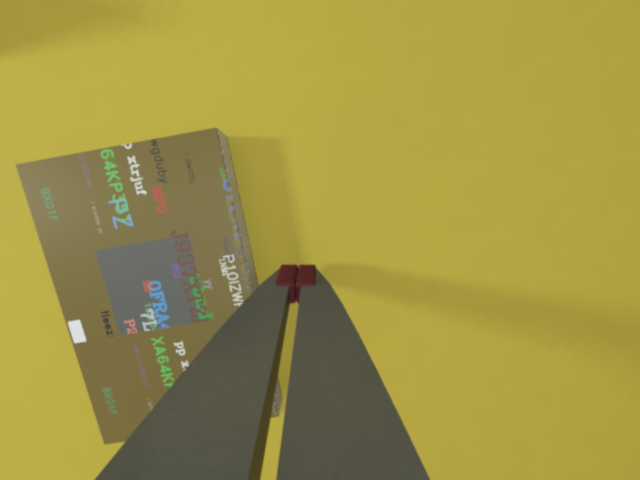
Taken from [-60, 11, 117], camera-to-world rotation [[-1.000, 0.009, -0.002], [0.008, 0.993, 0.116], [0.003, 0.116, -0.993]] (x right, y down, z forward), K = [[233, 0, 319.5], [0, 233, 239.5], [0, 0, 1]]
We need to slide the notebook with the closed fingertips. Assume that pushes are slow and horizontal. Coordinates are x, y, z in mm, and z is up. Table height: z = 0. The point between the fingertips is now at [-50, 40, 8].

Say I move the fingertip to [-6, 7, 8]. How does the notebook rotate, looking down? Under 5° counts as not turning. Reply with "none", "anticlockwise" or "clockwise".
anticlockwise

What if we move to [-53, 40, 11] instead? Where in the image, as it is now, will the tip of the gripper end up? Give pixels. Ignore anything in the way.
[302, 276]

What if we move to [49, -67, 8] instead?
[60, 30]
